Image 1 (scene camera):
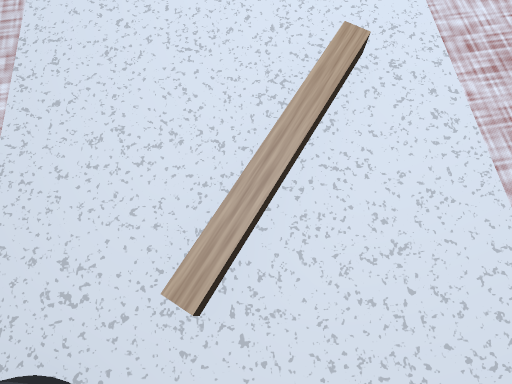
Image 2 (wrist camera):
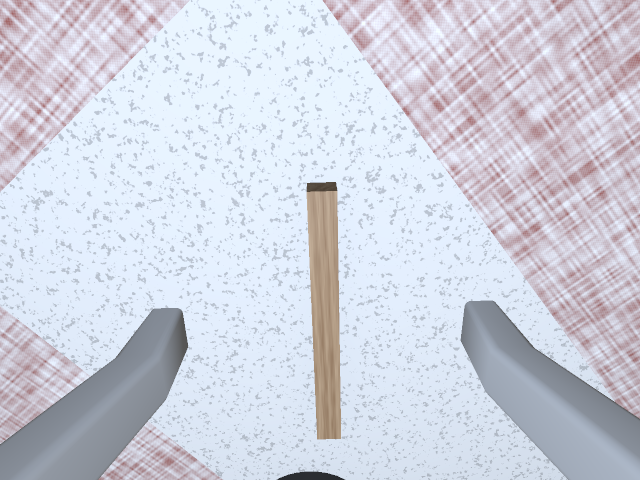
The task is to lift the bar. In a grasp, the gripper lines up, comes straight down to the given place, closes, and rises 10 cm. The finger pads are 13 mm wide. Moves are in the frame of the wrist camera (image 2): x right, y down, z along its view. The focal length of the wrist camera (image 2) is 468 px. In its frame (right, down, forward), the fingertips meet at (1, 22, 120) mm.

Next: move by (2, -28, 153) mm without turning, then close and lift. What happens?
It's held firmly, and lifts cleanly.

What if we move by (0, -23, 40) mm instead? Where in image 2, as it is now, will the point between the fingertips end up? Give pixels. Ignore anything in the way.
(323, 238)

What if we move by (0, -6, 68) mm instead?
(322, 279)

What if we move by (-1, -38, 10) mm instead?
(320, 184)

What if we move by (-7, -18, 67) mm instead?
(305, 250)

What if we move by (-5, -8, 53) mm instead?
(309, 277)

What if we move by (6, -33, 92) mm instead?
(335, 214)

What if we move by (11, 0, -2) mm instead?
(367, 327)
